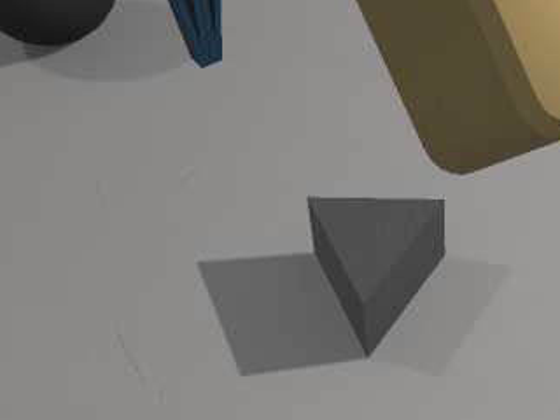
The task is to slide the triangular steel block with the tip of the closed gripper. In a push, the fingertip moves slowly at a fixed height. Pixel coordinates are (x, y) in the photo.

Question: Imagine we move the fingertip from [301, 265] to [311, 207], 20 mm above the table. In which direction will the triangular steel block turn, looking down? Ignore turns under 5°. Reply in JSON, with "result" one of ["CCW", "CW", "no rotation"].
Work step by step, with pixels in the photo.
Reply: In the photo, it goes mostly up.
The center of mass is at [373, 259]. Projected to the push's height, it's at [372, 241].
The push's line passes left of the center of mass.
Pushing up, left of the center of mass, turns it clockwise.
Answer: {"result": "CW"}
